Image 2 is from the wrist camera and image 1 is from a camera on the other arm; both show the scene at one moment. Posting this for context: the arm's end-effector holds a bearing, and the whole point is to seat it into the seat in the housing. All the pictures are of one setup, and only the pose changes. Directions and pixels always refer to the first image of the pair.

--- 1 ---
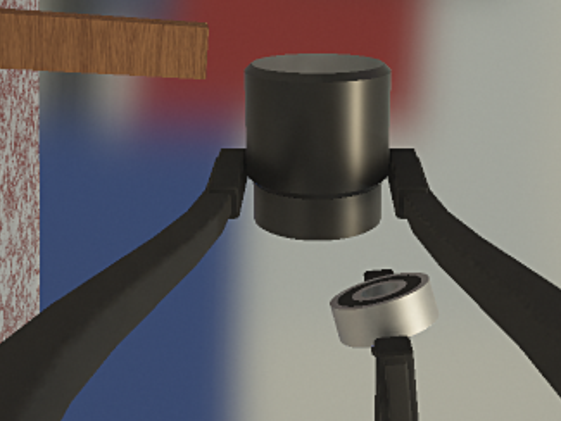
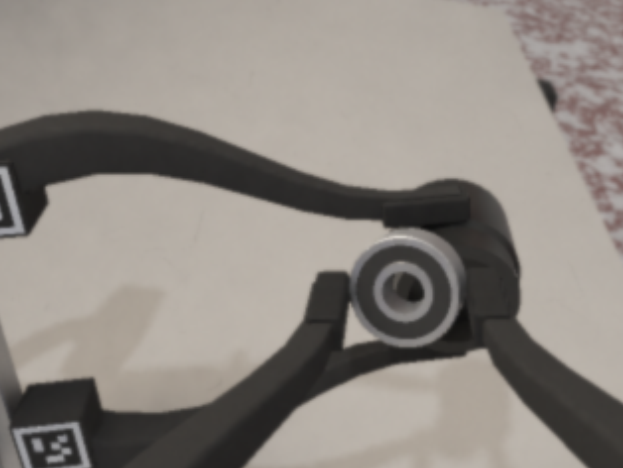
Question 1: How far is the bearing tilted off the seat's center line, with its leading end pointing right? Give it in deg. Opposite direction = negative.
-16
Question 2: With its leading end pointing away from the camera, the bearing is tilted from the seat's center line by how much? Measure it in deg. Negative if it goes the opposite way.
13
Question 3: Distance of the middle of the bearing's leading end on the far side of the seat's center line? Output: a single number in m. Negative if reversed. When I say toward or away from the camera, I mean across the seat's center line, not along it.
-0.0102
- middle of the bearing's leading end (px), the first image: (379, 290)
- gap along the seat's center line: 0.0141 m

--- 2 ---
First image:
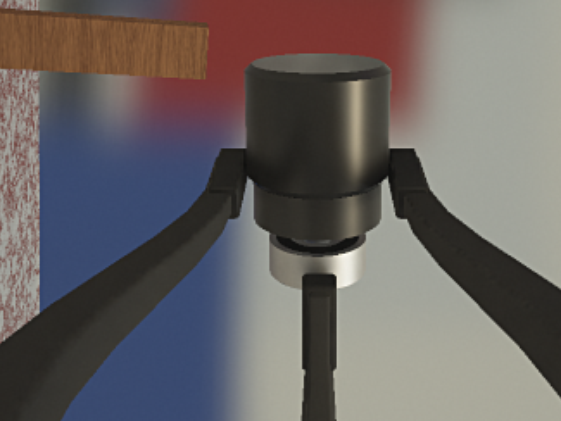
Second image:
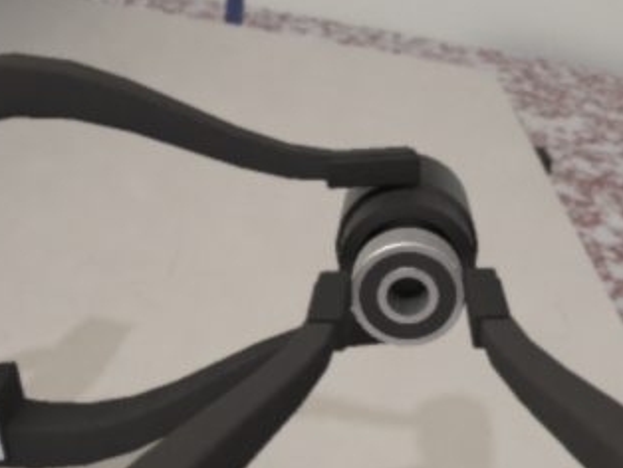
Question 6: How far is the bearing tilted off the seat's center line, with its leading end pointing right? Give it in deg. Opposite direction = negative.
0
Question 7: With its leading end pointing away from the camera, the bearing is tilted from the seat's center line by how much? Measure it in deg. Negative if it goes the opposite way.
0
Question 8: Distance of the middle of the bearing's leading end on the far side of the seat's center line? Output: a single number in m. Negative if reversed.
0.0000
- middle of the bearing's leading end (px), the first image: (317, 235)
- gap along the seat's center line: 0.0054 m

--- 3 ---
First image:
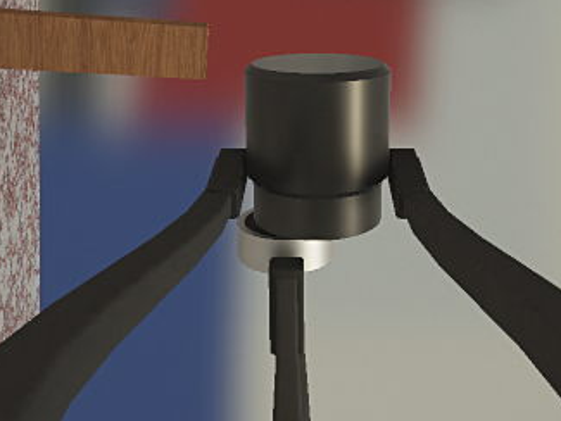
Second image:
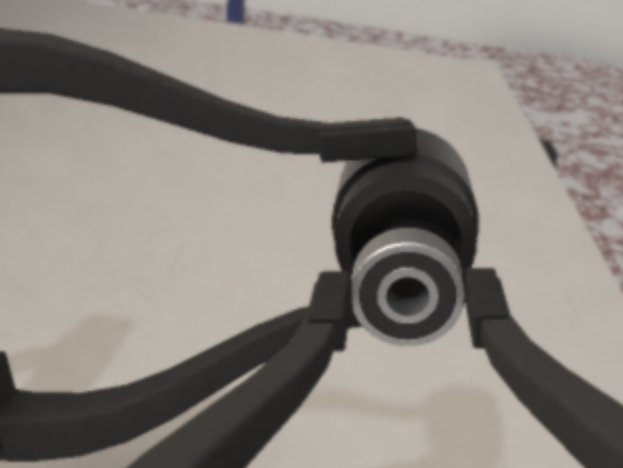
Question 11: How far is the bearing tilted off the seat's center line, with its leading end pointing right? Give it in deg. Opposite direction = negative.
0
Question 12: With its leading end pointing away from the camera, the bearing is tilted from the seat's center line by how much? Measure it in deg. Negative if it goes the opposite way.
0
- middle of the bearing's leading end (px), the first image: (285, 220)
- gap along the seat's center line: 0.0013 m
